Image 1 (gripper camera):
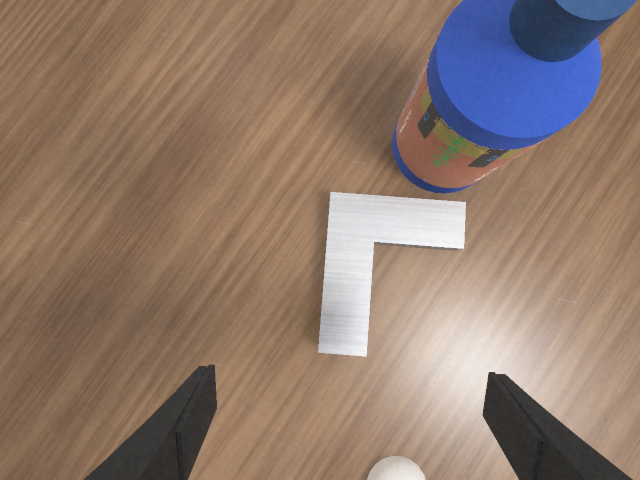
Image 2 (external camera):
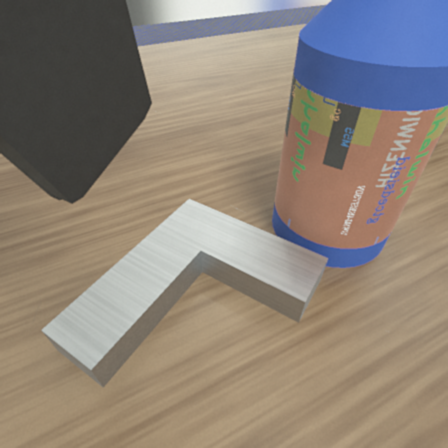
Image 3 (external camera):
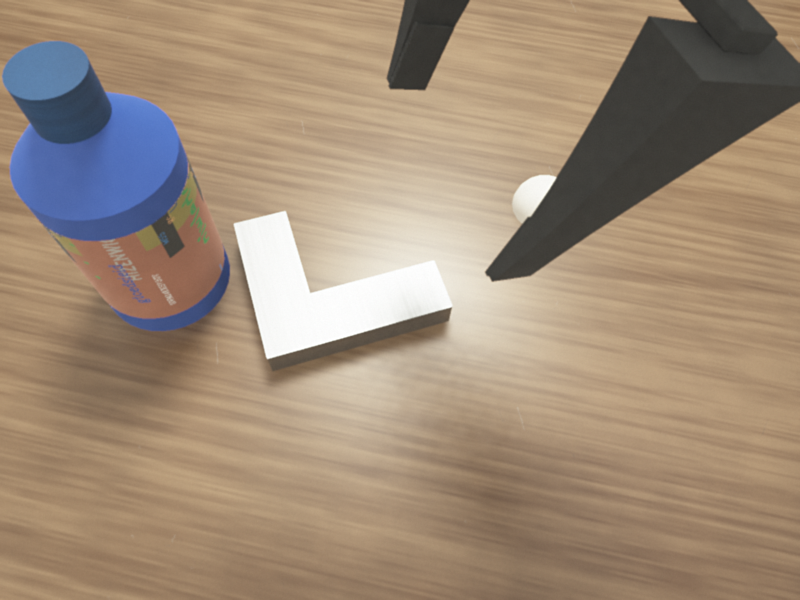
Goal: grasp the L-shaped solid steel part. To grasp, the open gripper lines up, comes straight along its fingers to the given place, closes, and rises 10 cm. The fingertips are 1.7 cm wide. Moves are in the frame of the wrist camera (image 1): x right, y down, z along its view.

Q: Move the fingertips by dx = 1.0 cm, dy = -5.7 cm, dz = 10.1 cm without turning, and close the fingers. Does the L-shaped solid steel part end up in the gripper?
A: No

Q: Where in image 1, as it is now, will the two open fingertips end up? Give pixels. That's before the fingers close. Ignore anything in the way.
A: (278, 226) and (429, 230)

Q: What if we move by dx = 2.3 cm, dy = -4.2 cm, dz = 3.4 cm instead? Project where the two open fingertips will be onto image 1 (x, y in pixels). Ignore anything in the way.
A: (291, 257) and (503, 262)
